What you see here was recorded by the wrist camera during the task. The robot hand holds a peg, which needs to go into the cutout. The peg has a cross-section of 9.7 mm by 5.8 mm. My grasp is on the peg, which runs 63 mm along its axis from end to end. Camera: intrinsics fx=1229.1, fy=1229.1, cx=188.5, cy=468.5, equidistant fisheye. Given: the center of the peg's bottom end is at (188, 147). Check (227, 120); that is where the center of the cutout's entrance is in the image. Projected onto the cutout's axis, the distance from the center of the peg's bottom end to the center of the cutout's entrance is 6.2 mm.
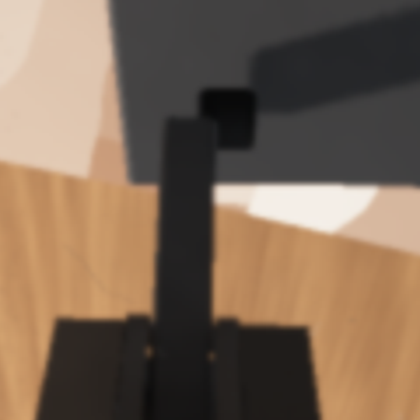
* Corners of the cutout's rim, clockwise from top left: (196, 87), (257, 87), (256, 151), (199, 150)
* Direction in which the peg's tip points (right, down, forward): [0.03, -0.89, 0.45]
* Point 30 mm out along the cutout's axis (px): (223, 341)
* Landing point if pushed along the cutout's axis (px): (190, 106)
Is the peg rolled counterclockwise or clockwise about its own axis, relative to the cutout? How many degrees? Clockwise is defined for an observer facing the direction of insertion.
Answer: Clockwise, 3°
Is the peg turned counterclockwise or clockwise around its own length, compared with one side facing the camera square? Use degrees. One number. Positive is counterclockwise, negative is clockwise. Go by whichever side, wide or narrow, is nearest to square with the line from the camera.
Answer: 0
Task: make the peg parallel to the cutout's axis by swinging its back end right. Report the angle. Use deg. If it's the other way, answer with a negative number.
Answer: 0
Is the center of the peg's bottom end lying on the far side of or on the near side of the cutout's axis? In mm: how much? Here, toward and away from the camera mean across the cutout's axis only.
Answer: Near side, 2.0 mm
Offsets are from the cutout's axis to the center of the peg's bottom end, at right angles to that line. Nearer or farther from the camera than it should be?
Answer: nearer
